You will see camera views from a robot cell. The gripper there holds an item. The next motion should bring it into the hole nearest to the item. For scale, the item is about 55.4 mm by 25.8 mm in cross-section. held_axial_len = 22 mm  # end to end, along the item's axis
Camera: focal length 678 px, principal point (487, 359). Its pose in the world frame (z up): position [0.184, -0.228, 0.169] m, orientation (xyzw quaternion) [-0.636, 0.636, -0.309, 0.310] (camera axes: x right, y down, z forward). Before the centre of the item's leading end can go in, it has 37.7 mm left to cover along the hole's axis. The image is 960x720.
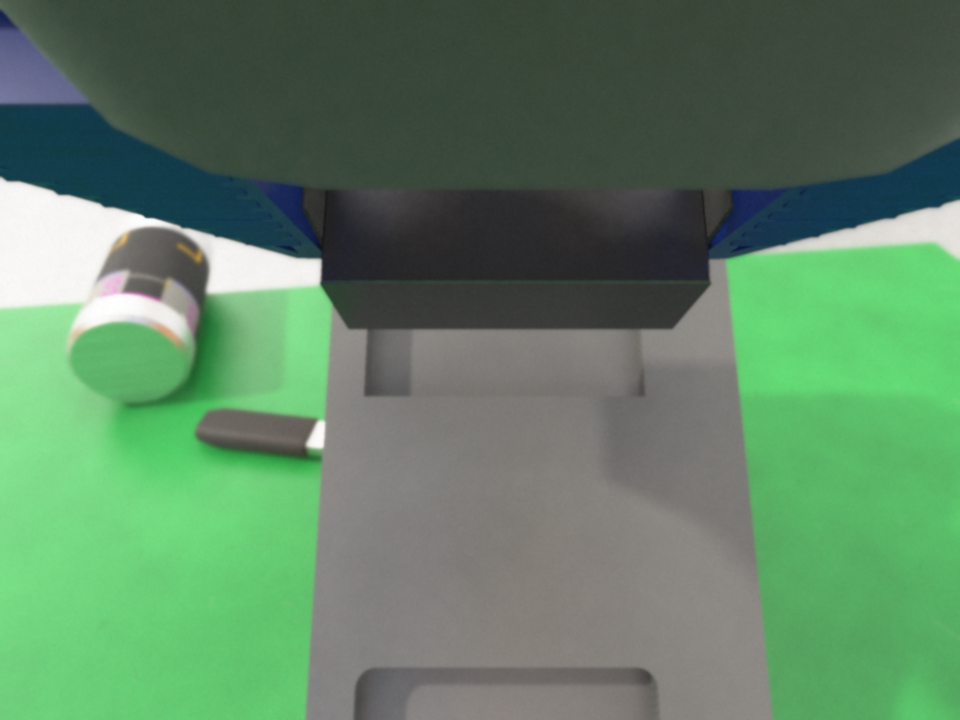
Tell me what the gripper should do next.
It's lined up and straight, so slide it straight in.
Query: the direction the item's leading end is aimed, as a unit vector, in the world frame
[0.59, 0.00, -0.80]
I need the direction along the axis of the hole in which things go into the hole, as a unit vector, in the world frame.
[0.59, 0.00, -0.80]
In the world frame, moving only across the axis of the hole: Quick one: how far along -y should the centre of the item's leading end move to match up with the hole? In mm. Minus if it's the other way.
-0.1
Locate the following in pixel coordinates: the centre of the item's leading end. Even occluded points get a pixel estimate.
(509, 260)
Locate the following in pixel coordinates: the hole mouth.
(504, 325)
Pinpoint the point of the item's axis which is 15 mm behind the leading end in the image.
(512, 221)
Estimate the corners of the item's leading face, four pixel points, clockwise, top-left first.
(356, 194), (661, 194), (671, 330), (348, 330)
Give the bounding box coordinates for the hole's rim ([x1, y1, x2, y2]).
[363, 258, 645, 396]
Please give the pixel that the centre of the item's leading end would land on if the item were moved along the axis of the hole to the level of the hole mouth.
(504, 327)
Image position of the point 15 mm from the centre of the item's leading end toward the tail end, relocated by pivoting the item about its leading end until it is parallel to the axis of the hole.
(512, 221)
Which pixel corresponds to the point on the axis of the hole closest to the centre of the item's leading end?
(508, 258)
